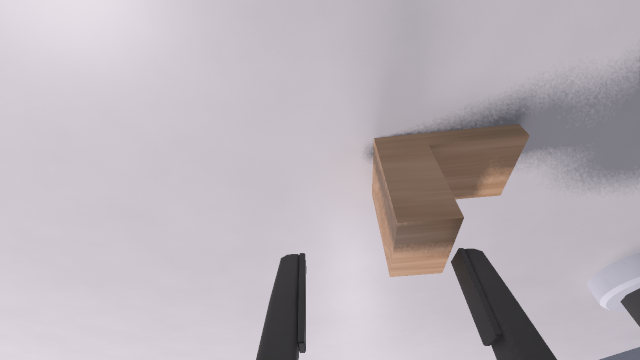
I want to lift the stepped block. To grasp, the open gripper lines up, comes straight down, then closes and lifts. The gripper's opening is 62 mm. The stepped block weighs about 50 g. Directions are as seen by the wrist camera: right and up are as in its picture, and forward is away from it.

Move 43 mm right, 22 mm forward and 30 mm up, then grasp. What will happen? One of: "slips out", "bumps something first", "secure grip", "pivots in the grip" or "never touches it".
bumps something first
